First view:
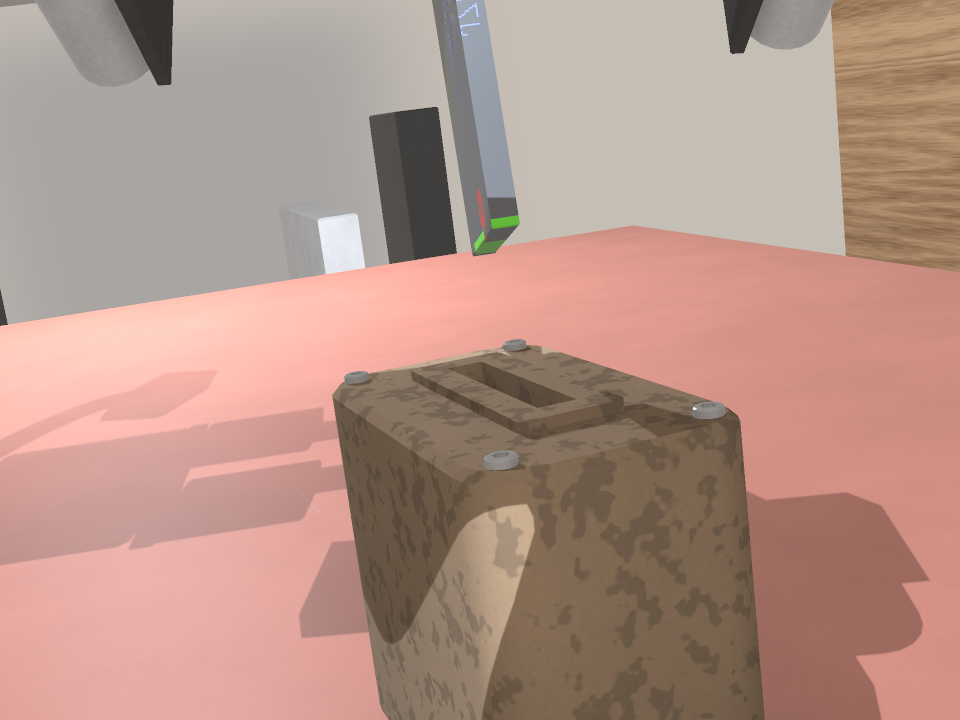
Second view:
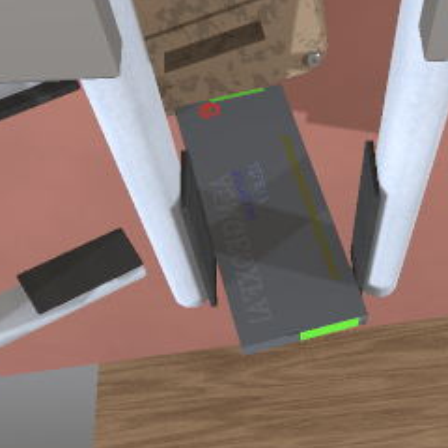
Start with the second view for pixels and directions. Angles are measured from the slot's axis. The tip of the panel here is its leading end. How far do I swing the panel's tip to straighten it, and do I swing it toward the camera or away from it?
2.4°, toward the camera
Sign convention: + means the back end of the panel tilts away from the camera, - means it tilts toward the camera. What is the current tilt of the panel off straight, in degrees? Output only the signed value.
-2.4
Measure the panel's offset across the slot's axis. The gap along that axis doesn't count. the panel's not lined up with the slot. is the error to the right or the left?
to the right
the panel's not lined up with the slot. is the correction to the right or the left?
to the left
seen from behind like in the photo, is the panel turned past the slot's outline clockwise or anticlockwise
clockwise
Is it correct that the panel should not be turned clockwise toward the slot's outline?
Yes
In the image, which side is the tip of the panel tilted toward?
Left
